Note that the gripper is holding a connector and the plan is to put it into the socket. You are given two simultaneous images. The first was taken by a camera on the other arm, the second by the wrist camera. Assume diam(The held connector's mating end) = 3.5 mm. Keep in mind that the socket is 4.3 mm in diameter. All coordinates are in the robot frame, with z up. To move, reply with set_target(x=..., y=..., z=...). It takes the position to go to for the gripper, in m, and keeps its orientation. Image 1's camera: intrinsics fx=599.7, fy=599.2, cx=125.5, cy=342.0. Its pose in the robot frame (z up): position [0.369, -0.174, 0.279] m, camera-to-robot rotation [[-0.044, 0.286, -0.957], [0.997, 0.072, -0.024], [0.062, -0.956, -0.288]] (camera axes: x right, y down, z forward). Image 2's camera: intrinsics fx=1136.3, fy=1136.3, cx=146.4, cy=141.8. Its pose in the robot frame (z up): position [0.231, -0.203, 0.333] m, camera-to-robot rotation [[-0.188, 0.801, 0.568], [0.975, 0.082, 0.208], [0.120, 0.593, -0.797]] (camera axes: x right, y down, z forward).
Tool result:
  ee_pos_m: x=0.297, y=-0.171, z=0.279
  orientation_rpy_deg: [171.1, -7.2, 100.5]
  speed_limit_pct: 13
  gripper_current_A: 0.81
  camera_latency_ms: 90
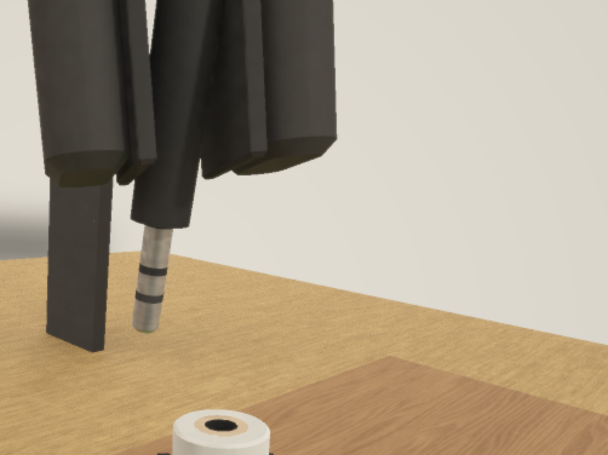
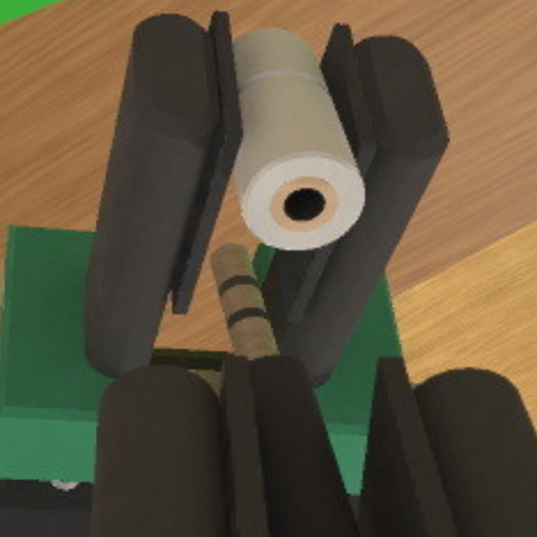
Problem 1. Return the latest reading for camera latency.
90 ms
